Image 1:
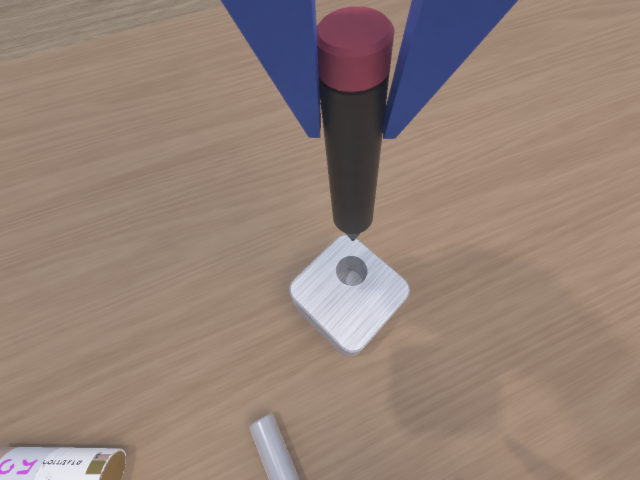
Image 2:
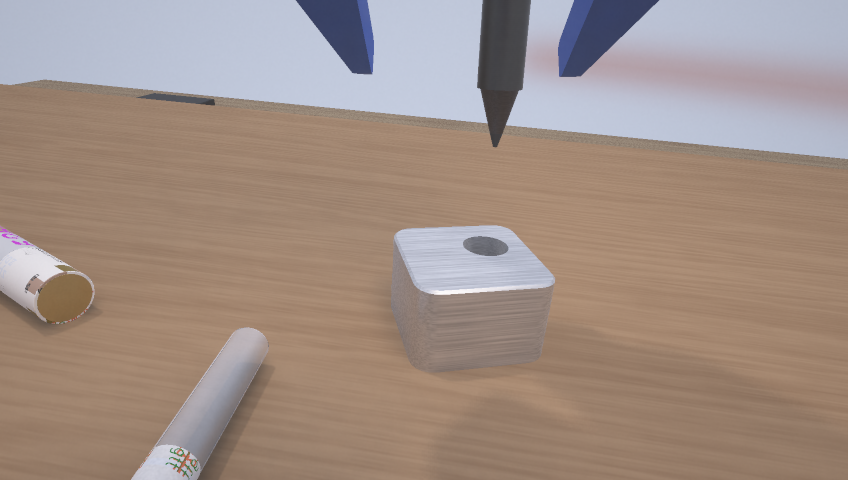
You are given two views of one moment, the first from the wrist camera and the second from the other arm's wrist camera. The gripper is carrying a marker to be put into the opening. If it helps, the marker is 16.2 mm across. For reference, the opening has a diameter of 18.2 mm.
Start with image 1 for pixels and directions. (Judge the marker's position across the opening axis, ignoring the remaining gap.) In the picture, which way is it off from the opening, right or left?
left
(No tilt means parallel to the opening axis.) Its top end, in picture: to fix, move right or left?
right
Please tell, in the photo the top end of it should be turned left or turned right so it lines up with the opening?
right
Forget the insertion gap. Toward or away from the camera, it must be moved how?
Toward the camera
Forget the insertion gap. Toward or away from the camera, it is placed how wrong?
Too far away from the camera
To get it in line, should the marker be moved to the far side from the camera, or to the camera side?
To the camera side, 1.1 mm.
